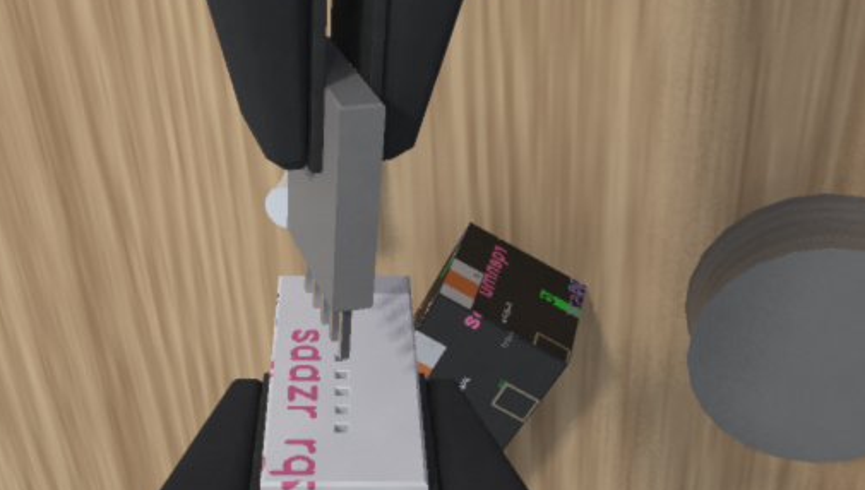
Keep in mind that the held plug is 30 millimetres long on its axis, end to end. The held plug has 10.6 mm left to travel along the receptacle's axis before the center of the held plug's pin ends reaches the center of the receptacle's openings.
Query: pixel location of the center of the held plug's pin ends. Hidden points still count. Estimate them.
(325, 322)

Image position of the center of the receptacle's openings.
(342, 391)

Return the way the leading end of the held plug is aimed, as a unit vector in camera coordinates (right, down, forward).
[-0.04, 0.79, 0.61]

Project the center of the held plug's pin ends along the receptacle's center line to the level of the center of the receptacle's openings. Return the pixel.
(326, 394)

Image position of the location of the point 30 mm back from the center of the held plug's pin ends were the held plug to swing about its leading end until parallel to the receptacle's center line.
(322, 70)

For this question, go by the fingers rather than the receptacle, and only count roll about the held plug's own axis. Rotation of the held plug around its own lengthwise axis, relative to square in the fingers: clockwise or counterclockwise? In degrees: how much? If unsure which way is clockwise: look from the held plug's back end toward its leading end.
0°

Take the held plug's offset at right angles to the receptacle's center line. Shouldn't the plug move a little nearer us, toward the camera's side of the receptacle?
No

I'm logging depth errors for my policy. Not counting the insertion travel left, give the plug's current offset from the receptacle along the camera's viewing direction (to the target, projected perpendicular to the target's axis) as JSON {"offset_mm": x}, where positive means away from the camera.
{"offset_mm": -0.6}

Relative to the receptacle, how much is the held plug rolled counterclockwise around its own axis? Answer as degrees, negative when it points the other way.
+17

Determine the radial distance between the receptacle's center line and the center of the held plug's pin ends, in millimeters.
2.0 mm
